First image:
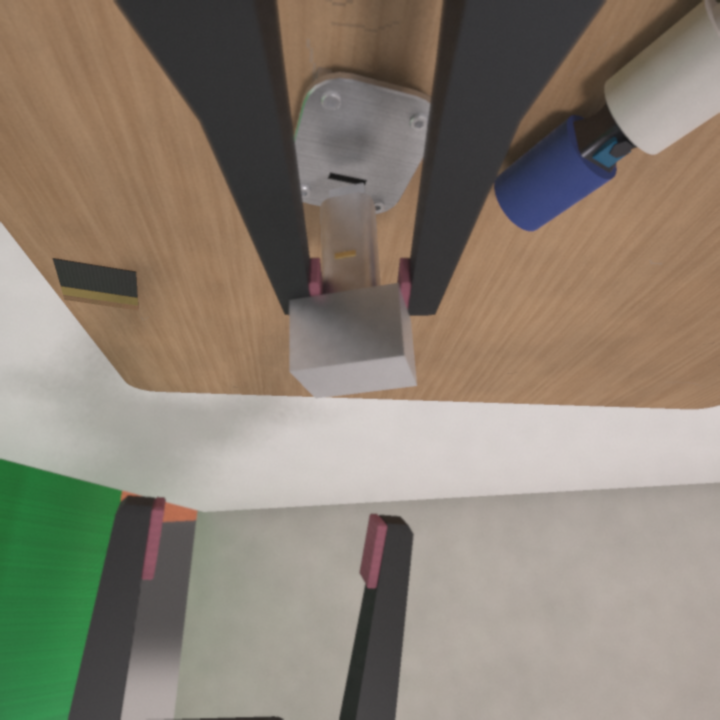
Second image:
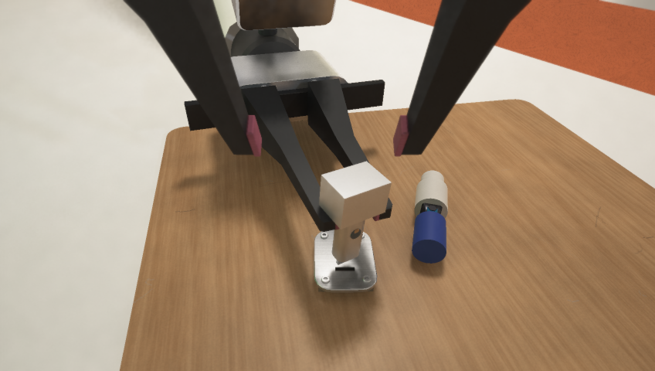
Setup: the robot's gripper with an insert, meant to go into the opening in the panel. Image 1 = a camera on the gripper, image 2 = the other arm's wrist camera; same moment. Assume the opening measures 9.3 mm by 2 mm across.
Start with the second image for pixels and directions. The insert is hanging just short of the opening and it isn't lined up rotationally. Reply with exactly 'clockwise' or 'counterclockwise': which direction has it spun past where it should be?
counterclockwise
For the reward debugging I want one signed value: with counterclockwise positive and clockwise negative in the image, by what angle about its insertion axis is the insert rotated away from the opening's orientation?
30°
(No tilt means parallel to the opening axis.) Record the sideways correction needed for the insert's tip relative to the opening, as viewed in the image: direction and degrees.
Right, 3°
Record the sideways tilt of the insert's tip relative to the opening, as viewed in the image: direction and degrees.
Left, 3°
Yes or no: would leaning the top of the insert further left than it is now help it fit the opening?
yes
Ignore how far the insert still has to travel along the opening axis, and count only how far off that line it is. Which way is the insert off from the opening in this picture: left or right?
left
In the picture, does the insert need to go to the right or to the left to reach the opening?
It needs to go to the right.
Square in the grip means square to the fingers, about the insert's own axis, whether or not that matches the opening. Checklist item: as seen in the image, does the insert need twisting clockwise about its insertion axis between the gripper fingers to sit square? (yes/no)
Yes
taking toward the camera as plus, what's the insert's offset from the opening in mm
-1.4 mm
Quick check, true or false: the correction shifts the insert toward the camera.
True
